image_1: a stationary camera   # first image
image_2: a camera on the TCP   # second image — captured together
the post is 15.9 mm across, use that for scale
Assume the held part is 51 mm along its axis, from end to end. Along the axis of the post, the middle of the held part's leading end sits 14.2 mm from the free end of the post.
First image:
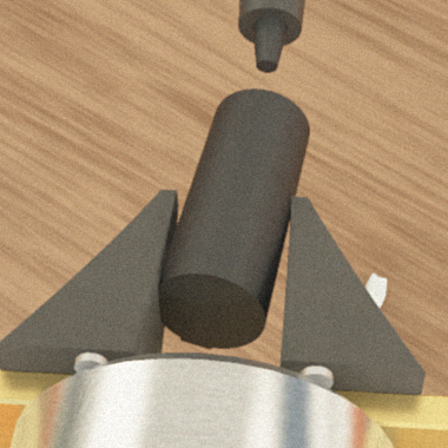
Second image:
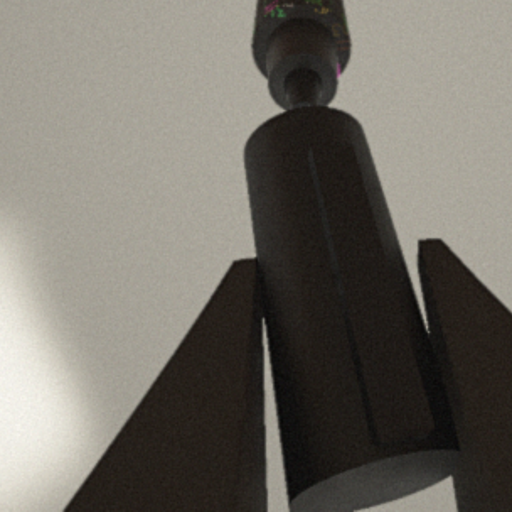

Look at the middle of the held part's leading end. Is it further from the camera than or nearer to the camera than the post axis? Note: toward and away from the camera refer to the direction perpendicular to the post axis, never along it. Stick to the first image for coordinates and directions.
further

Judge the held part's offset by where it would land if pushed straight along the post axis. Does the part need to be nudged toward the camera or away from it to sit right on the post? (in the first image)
Toward it

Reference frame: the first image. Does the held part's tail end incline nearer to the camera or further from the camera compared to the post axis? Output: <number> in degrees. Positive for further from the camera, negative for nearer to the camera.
-14

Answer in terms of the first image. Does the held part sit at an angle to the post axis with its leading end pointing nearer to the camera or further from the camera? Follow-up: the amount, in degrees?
further, 14°

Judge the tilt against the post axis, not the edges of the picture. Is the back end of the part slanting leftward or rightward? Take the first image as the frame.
It slants leftward.

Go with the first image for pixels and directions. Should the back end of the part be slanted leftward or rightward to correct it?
It should be slanted rightward.
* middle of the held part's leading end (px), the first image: (262, 125)
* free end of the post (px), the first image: (266, 66)
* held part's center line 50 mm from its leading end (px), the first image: (209, 309)
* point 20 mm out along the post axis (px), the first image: (260, 144)
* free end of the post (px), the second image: (304, 112)
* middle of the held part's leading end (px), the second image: (305, 148)
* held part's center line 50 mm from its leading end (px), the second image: (378, 478)
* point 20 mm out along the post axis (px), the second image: (306, 178)
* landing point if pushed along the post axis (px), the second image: (303, 104)
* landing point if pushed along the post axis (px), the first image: (266, 71)
